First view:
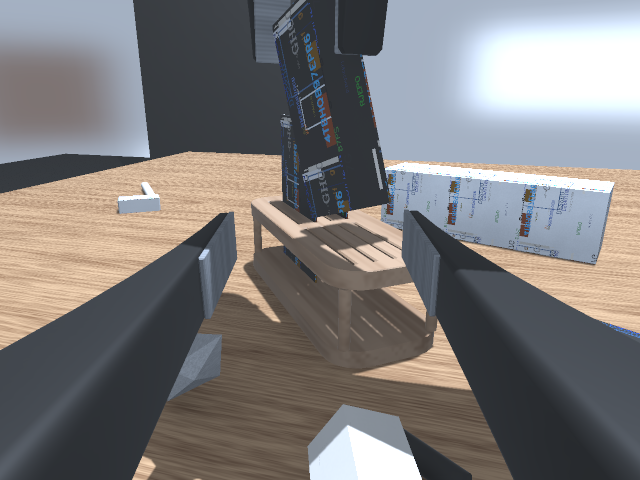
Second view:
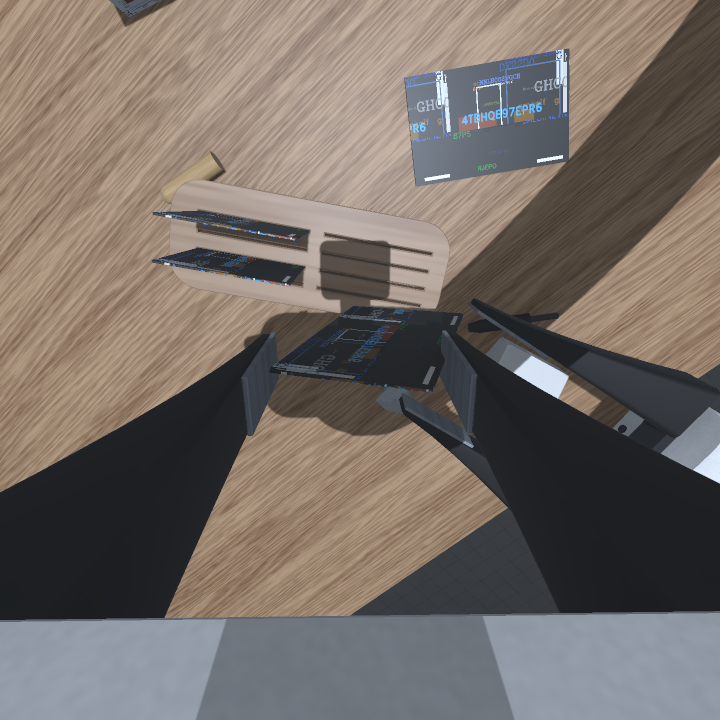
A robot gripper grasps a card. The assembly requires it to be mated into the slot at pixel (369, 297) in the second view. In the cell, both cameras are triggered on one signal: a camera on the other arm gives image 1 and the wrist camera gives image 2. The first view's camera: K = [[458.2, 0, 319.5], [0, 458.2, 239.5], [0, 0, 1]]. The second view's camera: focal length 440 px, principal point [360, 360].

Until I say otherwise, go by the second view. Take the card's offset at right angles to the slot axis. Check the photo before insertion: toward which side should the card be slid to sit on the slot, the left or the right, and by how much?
The left, 17.5 mm

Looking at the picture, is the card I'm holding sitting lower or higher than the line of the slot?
lower

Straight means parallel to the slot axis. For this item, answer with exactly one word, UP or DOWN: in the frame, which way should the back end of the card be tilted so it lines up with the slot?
UP

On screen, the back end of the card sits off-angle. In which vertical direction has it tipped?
Down

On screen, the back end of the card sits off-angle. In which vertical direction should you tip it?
Up

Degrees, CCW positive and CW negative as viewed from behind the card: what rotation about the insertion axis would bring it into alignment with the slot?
-11°

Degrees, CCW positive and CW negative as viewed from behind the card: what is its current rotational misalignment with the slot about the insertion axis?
11°

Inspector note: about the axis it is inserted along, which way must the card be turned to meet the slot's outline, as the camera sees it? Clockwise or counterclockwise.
clockwise

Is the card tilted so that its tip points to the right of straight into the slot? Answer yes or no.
yes

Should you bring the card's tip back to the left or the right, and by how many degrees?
The left, 19°

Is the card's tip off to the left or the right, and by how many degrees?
The right, 19°
